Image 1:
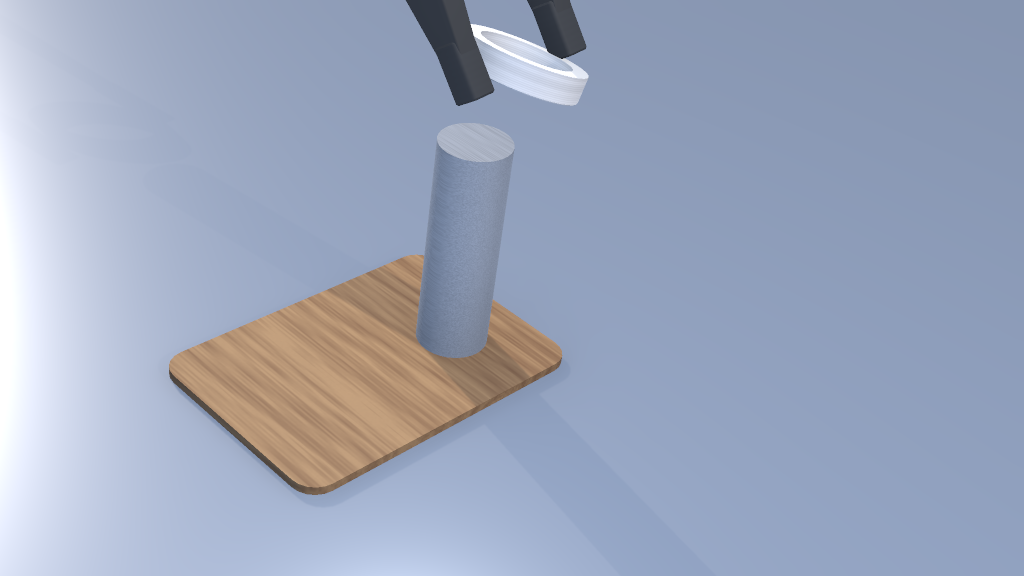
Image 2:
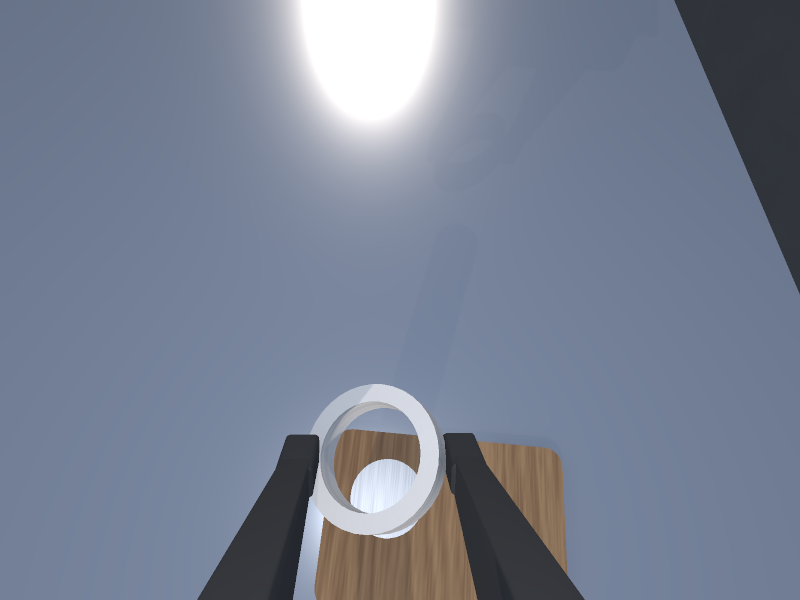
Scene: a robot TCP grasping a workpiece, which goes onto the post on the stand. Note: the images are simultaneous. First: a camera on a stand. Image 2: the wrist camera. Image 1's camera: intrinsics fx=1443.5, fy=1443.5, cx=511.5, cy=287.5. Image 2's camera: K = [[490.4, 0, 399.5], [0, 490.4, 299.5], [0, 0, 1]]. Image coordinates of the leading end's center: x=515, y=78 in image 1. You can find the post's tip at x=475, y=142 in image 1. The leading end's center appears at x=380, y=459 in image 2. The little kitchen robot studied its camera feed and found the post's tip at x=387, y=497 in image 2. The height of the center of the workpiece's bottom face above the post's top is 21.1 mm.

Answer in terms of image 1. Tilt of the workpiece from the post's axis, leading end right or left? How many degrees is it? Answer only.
left, 14.2 deg
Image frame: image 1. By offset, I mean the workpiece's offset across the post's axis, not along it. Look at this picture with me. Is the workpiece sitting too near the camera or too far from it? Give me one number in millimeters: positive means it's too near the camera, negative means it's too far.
+2.9 mm
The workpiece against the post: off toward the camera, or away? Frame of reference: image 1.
toward the camera
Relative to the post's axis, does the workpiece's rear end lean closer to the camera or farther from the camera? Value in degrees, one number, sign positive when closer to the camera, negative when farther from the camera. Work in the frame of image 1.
-16.3
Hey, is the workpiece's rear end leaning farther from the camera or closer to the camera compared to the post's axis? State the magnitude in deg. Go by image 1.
farther, 16.3 deg
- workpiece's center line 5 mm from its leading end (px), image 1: x=523, y=59
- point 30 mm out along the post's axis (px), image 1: x=489, y=36
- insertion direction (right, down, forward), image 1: [-0.12, 0.81, 0.57]
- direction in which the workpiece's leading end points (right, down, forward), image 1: [-0.37, 0.88, 0.30]
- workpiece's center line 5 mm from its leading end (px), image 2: x=372, y=456
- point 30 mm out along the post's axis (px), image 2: x=391, y=493
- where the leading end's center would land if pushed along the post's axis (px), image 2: x=379, y=466
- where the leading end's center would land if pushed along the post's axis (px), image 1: x=505, y=151
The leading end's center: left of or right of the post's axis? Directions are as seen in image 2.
left
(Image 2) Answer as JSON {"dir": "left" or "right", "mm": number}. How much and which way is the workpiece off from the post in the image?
{"dir": "left", "mm": 2.4}
